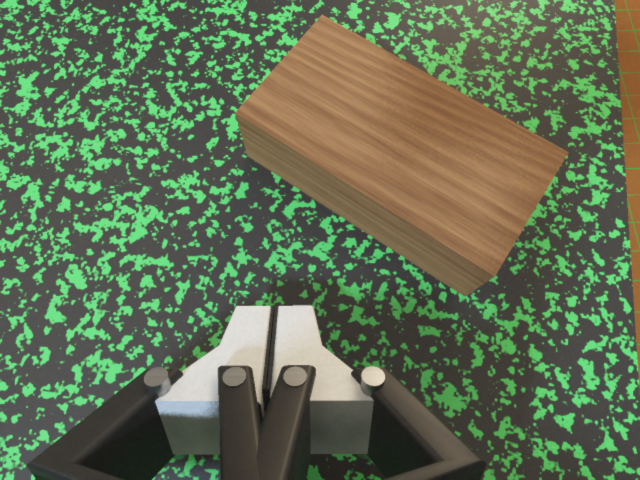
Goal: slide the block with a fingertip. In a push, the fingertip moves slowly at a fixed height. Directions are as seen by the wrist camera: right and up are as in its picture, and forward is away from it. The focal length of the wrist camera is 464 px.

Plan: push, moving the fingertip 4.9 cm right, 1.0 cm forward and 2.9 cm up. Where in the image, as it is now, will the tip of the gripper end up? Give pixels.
(461, 219)

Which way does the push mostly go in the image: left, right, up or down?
right

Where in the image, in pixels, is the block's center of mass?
(392, 154)

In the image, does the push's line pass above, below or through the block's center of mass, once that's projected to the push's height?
Below it

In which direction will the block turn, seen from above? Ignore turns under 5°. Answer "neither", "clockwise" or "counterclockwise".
counterclockwise

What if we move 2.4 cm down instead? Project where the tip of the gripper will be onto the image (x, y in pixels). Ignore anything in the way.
(276, 431)

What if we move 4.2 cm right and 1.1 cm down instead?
(444, 376)
